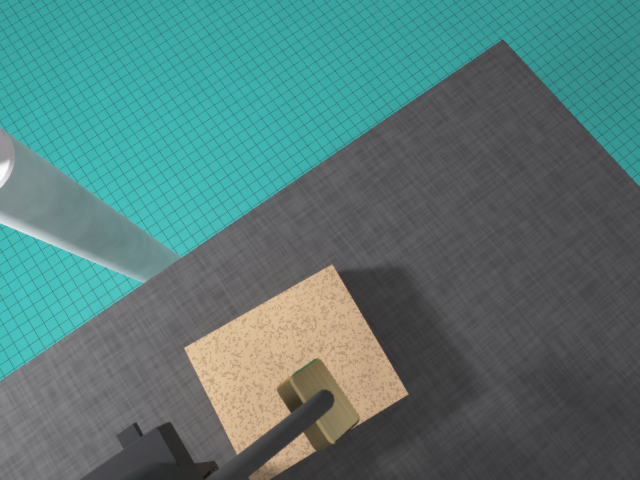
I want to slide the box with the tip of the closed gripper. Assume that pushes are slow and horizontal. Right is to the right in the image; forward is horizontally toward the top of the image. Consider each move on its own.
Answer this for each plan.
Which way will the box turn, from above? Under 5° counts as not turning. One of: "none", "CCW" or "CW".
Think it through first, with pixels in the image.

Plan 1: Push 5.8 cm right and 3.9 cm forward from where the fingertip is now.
Center of mass: [296, 370]
Path: [210, 469] to [276, 422]
Looking along the push, its line passes 2.8 cm right of the center of mass.
Pushing on the right turns it counterclockwise.
Answer: CCW

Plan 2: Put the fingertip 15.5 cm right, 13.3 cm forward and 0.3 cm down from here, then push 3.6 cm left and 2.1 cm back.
Center of mass: [296, 370]
Path: [380, 318] to [343, 340]
Looking along the push, its line passes 0.2 cm right of the center of mass.
That leaves almost no lever to turn it.
Answer: none

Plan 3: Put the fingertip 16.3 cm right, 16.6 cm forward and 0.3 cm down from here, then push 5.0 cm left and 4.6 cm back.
Center of mass: [296, 370]
Path: [387, 284] to [336, 332]
The line of the push goes through the center of mass.
That leaves almost no lever to turn it.
Answer: none

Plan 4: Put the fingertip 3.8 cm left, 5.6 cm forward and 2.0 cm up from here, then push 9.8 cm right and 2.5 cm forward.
Center of mass: [296, 370]
Path: [165, 405] to [277, 375]
The line of the push goes through the center of mass.
That leaves almost no lever to turn it.
Answer: none

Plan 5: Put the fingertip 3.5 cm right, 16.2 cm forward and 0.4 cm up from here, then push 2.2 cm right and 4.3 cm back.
Center of mass: [296, 370]
Path: [254, 287] to [277, 333]
Looking along the push, its line passes 0.1 cm right of the center of mass.
That leaves almost no lever to turn it.
Answer: none
